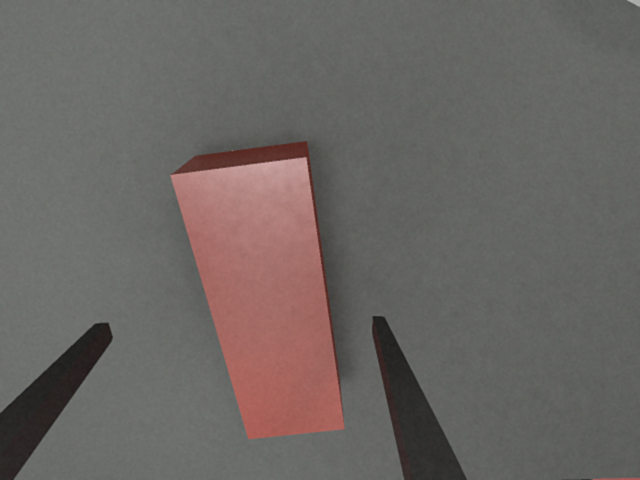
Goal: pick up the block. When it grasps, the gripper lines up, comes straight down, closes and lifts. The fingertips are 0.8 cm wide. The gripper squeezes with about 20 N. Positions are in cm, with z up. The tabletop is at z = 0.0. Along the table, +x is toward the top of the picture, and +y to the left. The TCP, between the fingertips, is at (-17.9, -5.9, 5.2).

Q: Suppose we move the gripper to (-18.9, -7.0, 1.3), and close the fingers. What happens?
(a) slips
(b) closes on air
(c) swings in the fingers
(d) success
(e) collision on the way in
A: d
